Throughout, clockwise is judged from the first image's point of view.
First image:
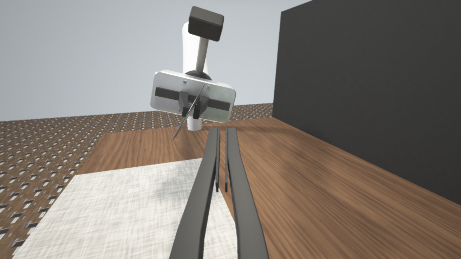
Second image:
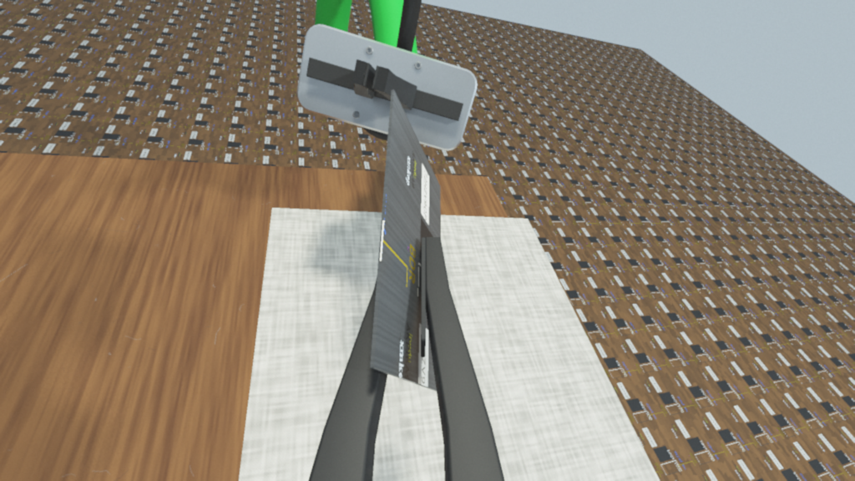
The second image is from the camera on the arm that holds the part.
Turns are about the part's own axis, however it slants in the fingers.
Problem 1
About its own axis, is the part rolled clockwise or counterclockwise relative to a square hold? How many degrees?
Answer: 19° clockwise
